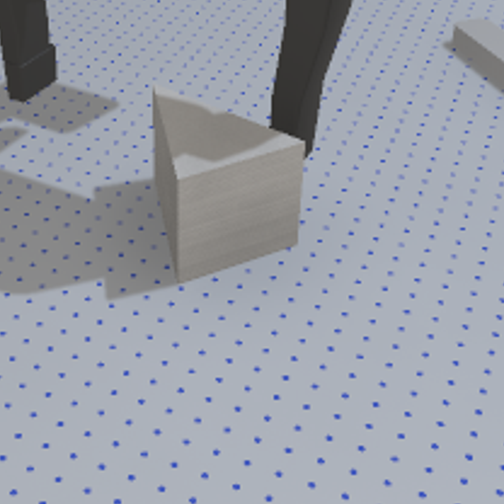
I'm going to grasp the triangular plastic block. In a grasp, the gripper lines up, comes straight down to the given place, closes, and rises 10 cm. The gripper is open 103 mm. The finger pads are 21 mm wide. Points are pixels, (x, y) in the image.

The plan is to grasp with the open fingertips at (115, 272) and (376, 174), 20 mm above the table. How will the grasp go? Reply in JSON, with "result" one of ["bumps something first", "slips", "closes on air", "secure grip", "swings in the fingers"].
{"result": "secure grip"}
